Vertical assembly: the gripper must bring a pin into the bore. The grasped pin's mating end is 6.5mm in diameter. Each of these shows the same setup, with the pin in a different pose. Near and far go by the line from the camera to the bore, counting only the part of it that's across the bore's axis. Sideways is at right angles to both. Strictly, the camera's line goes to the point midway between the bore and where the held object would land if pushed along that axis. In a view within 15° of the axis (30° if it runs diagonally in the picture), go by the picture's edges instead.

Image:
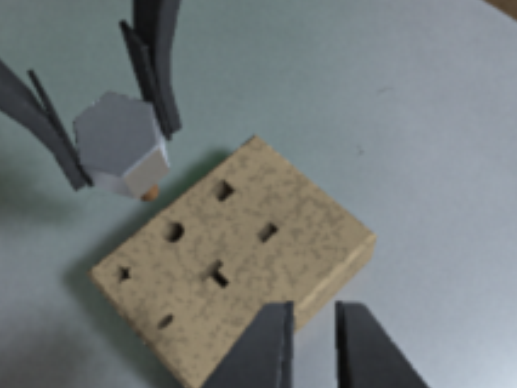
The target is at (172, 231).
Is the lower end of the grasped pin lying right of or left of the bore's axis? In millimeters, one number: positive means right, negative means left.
-2
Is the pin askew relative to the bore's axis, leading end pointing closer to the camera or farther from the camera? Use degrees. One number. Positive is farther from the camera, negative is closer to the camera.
13.5

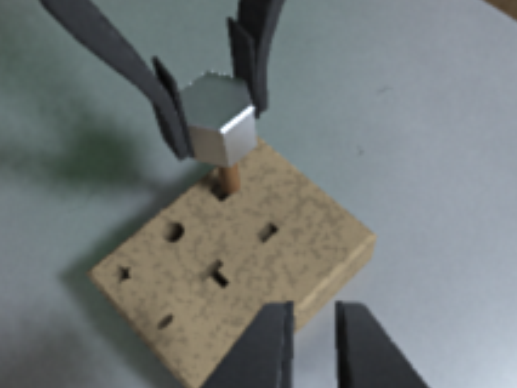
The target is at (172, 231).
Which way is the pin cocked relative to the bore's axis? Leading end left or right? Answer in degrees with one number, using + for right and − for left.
0.0
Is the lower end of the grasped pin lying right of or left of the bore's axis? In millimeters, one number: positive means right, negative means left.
22
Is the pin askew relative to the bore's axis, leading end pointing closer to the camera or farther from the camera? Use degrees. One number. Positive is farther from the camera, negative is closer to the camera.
0.0

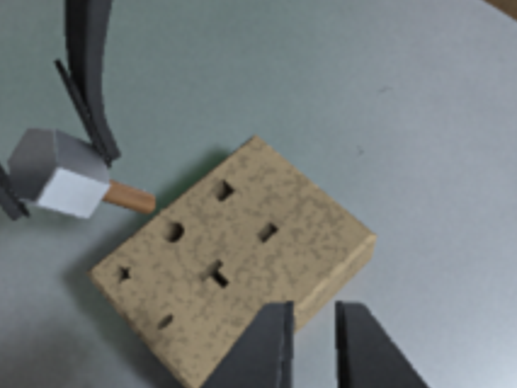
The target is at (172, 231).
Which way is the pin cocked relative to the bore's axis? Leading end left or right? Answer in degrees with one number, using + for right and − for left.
29.7
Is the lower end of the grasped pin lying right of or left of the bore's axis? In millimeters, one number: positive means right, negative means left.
-4
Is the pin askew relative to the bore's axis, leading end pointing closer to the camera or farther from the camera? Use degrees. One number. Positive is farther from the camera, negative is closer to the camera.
1.4

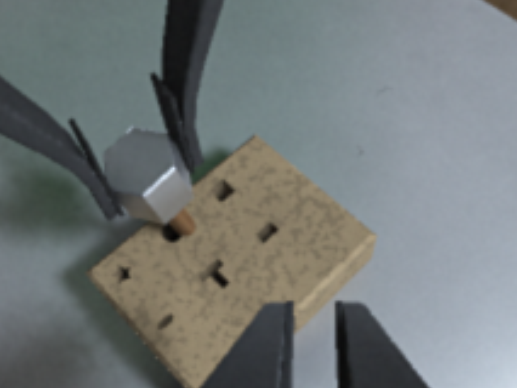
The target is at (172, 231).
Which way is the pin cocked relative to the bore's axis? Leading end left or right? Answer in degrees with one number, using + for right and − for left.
7.6
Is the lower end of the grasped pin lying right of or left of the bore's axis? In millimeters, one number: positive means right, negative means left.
4
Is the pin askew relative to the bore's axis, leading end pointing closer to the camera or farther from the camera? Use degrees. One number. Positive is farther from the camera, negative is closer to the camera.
1.2

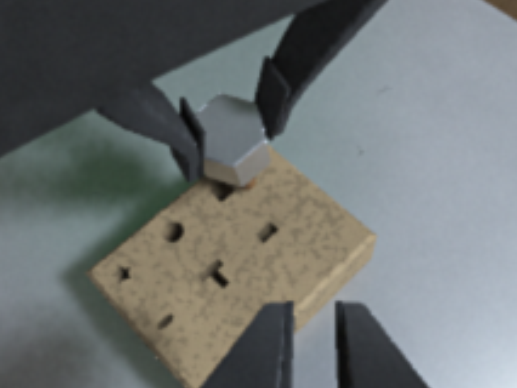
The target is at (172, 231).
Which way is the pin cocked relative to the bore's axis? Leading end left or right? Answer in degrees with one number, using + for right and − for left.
5.5
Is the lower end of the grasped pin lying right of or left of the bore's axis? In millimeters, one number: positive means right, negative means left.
27
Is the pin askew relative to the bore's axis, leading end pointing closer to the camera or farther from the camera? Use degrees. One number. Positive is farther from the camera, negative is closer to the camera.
11.8

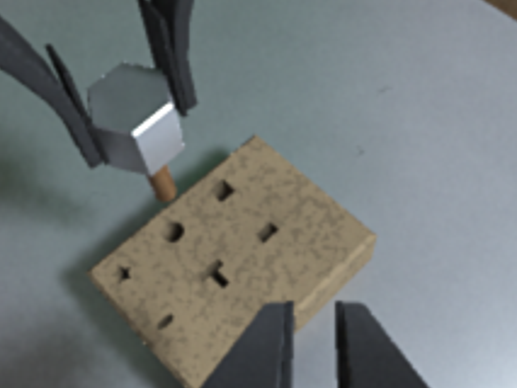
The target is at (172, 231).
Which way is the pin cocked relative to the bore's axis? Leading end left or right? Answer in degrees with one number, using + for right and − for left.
0.8
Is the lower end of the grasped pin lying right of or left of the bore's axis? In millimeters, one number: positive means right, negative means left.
2
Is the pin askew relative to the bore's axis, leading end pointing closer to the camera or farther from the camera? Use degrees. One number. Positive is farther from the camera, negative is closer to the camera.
1.6

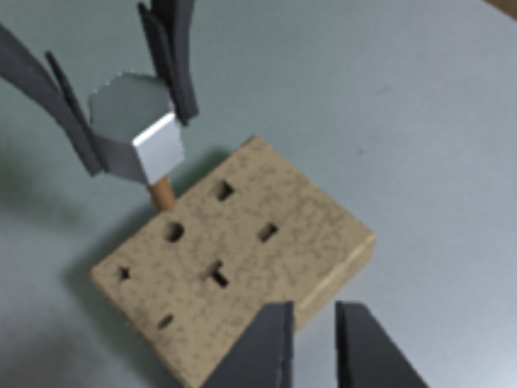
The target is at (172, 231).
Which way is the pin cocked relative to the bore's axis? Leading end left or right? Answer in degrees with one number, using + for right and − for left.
-0.4
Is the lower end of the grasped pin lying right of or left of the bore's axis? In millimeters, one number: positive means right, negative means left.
1
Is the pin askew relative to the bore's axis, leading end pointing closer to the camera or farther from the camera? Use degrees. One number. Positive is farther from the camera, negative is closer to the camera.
0.5

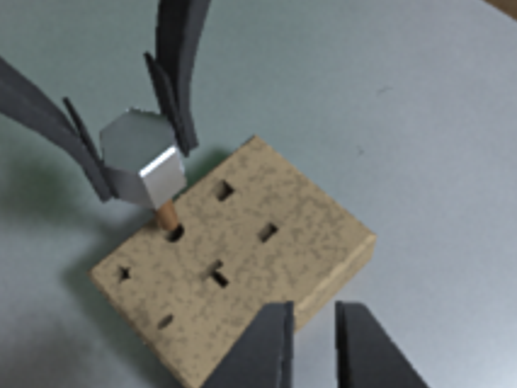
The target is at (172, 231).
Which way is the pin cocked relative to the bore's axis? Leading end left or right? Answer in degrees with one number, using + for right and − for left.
0.0
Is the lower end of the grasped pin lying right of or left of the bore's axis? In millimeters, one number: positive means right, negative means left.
0
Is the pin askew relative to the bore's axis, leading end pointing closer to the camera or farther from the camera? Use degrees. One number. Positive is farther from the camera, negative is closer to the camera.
0.0
